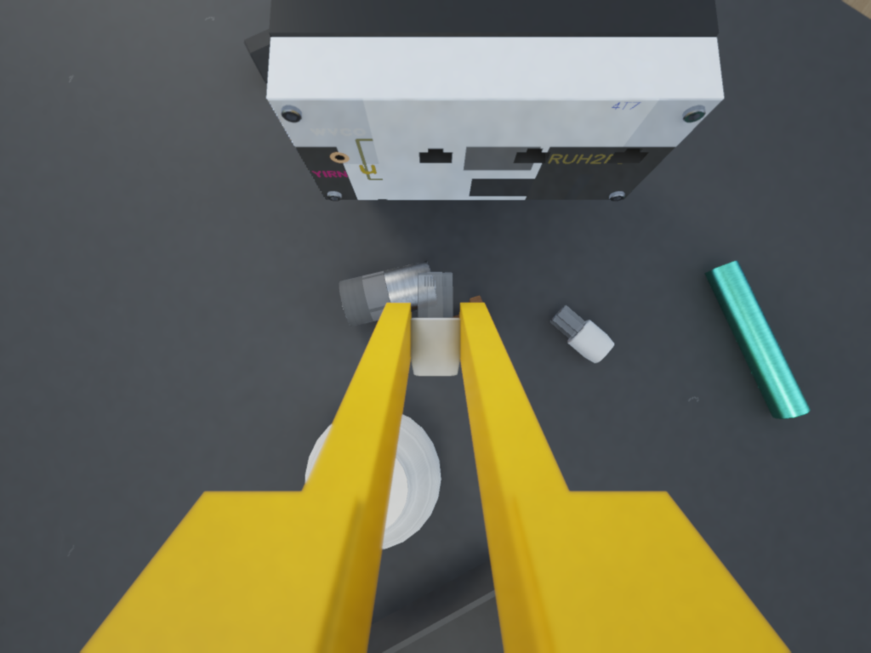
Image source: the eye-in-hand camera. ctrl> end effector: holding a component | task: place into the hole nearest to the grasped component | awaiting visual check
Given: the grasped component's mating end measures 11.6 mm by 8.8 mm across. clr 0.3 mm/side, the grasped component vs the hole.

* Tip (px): [435, 273]
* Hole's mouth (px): [435, 157]
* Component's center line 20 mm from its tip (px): [435, 332]
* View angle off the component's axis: 83°
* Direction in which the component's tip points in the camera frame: [-0.01, -1.00, -0.01]
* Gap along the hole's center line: 45.5 mm
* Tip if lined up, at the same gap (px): [435, 277]
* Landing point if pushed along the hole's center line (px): [435, 150]

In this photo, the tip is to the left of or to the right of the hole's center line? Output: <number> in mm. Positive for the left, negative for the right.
0.2

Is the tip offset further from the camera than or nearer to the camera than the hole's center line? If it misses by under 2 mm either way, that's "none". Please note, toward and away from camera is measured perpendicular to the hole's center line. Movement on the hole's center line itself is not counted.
Nearer

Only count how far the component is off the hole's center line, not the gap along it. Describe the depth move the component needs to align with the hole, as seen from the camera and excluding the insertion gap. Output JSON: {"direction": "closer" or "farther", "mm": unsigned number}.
{"direction": "farther", "mm": 4.7}

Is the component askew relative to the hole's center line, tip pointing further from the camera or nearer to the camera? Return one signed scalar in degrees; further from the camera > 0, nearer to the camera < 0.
-10

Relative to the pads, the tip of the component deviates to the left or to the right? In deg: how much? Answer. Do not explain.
0°
